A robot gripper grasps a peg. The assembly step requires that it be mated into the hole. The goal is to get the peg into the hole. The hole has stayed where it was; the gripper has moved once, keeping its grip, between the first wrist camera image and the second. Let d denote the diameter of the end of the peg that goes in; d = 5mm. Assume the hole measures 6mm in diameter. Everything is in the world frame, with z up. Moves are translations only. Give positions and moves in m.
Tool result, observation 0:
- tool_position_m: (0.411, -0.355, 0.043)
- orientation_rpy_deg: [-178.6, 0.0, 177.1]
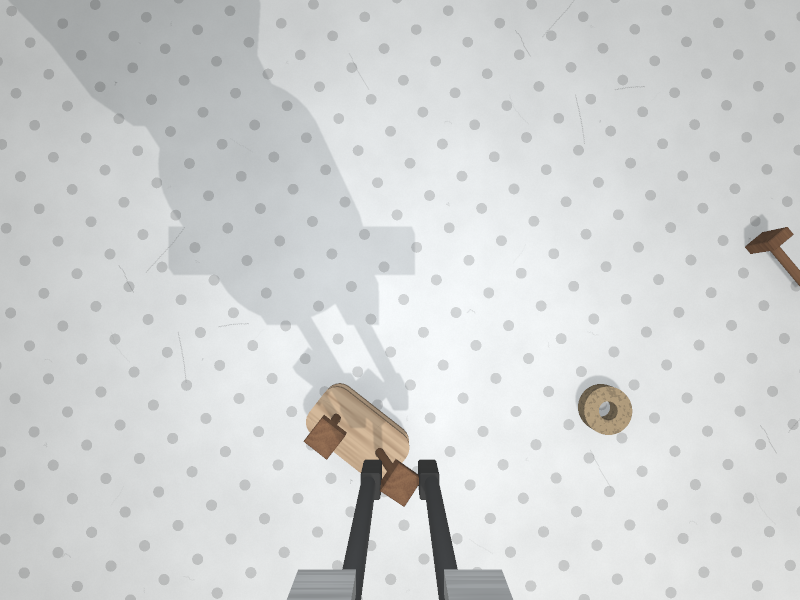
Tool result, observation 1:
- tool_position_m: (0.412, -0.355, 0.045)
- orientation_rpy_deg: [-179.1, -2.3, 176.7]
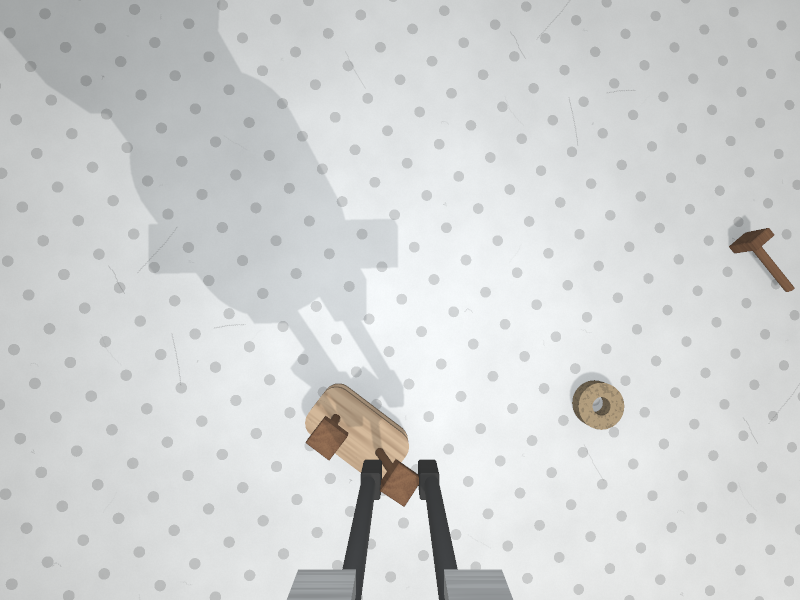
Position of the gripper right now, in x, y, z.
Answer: (0.412, -0.355, 0.045)
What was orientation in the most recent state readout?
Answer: [-179.1, -2.3, 176.7]
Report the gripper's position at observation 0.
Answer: (0.411, -0.355, 0.043)
